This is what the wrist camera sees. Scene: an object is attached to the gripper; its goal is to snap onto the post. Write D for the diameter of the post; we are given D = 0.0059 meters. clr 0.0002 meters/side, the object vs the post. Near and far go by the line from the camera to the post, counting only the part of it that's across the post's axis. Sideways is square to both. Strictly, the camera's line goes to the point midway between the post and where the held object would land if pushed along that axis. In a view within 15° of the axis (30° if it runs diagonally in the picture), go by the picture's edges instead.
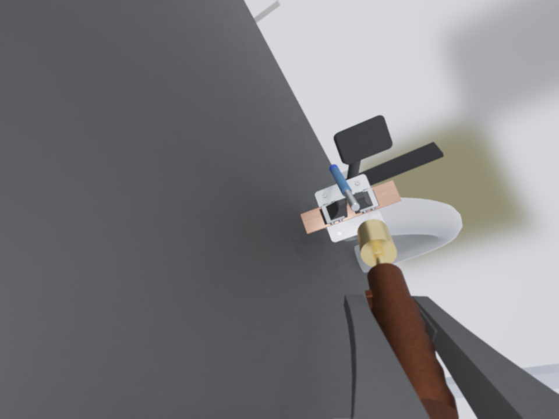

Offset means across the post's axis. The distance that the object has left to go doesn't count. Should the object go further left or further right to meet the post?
left
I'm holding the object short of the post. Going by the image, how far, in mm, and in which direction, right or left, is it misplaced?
1.8 mm, right
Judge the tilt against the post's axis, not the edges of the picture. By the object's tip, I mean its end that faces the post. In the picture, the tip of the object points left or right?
right
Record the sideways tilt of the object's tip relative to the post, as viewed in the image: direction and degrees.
Right, 7°
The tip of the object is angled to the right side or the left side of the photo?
It is angled to the right side.
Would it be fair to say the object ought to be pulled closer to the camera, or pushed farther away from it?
pushed
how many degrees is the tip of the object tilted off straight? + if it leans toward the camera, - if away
-6°
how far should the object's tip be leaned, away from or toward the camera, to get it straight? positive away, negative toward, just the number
-6°
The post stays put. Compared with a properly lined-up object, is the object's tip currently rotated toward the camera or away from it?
The tip is rotated 6° away from the camera.
